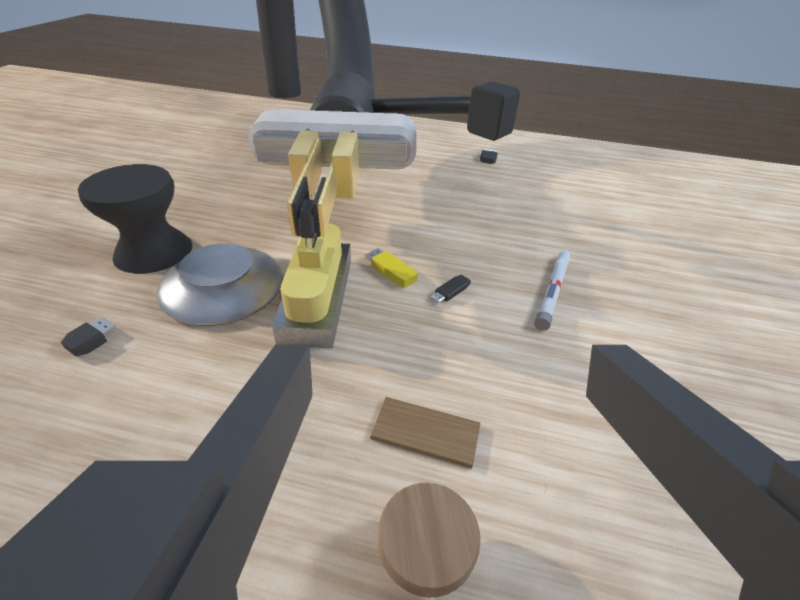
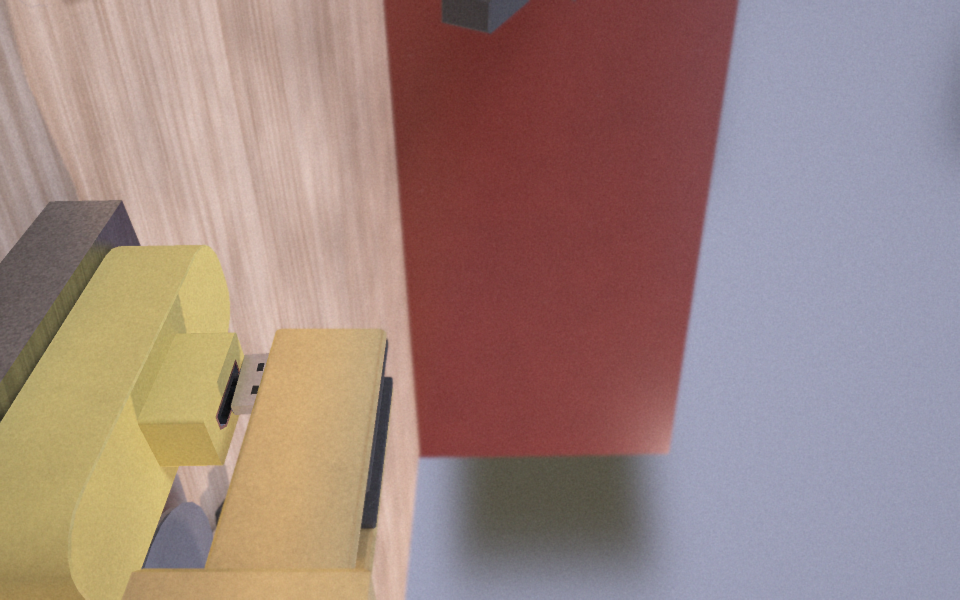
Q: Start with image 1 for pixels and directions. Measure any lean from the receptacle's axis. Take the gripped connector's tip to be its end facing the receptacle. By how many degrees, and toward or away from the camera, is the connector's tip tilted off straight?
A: 3 degrees, away from the camera.
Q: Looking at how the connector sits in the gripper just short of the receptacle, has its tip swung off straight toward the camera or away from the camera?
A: Its tip has swung 3° away from the camera.
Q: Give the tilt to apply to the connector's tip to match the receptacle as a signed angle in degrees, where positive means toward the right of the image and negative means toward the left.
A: +2°
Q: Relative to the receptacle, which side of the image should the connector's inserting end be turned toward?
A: Right
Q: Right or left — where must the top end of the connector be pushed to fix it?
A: It must be pushed to the left.
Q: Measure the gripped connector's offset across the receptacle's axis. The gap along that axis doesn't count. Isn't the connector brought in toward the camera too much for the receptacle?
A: Yes
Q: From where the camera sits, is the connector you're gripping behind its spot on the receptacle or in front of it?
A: In front
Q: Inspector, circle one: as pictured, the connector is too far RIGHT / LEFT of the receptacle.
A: Left
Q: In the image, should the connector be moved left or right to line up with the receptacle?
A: Right
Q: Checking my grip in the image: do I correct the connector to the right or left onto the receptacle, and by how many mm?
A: Right, 1 mm
